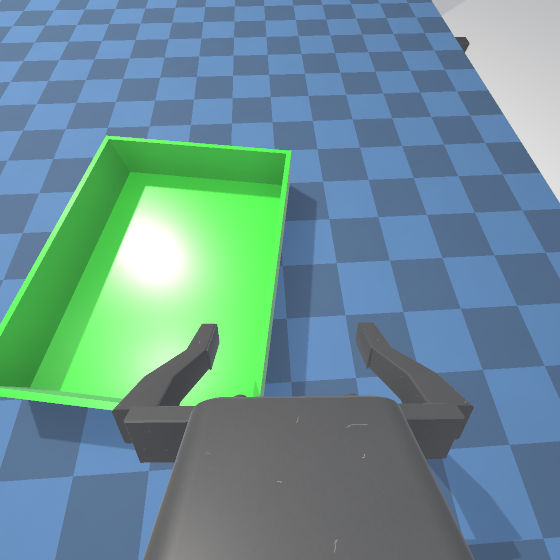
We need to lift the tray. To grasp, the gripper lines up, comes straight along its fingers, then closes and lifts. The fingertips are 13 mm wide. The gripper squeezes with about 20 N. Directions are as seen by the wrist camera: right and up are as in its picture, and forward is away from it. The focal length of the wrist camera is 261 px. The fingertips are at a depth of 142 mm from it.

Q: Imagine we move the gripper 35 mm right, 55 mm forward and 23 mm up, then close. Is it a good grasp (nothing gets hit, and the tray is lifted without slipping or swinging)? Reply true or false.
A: false

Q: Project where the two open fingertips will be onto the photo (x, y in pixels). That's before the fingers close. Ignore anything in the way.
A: (281, 287) and (380, 287)

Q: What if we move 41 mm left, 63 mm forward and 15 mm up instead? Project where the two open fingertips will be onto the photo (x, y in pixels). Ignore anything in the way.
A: (185, 297) and (281, 296)
